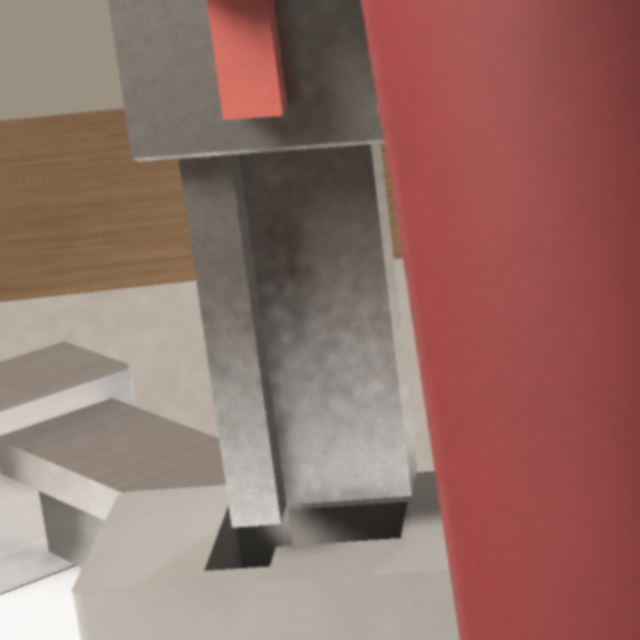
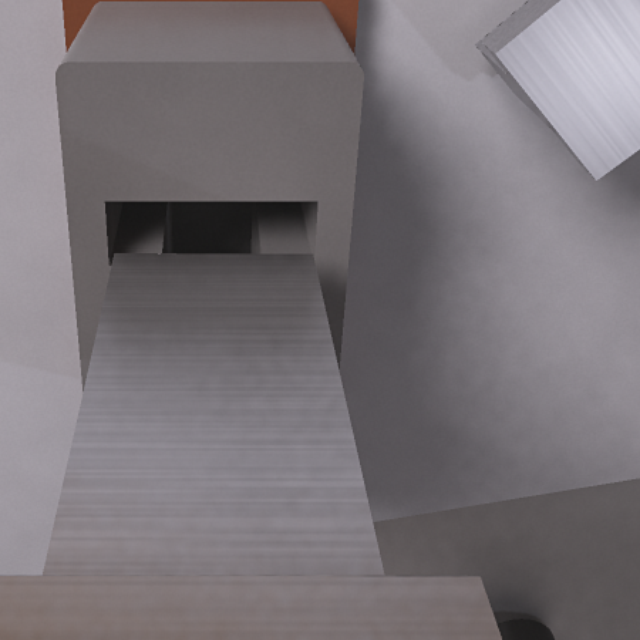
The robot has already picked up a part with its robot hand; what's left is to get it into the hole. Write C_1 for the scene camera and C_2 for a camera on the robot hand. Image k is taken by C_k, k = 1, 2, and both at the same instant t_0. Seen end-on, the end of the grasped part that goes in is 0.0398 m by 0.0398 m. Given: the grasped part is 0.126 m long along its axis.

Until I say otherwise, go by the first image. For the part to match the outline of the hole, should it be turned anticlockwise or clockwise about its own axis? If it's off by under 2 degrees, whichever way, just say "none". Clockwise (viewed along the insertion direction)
none
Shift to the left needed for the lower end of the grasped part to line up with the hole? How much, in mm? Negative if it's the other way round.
+5.3
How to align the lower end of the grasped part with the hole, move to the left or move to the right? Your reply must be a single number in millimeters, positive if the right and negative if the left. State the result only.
-5.3
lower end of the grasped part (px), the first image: (329, 487)
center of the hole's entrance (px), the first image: (311, 525)
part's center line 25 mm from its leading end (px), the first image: (316, 386)
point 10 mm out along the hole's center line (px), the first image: (306, 486)
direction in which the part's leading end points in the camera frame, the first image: [0.08, 0.93, 0.36]
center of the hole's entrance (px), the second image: (211, 293)
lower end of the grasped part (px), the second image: (213, 337)
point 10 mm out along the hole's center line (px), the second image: (211, 317)
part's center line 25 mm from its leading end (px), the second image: (213, 411)
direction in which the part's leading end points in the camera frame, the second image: [0.00, -0.46, 0.89]
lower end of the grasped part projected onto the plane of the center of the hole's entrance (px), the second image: (213, 313)
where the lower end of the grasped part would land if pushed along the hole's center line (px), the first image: (333, 523)
